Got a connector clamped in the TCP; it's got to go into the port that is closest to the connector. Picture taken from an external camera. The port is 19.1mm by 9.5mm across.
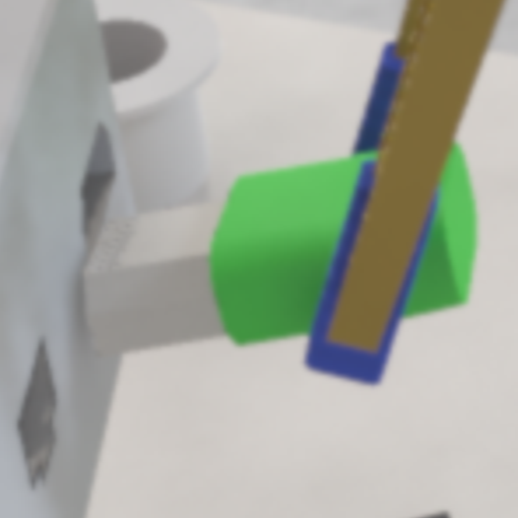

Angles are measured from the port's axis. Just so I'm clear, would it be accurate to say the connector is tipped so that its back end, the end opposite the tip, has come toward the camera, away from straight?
Yes
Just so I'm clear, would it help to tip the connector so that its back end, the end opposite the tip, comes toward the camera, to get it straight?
No
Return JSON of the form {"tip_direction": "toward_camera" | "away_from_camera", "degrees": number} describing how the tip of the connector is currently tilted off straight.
{"tip_direction": "away_from_camera", "degrees": 5}
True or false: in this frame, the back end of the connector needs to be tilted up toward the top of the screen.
False
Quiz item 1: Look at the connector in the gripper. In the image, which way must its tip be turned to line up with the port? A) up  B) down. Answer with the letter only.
A
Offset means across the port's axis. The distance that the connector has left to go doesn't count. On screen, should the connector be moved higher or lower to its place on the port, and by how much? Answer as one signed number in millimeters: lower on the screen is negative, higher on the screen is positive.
+10.6 mm
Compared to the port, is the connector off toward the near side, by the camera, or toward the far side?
Toward the near side, 7.3 mm.
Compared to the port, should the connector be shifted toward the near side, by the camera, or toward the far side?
Toward the far side, 7.3 mm.
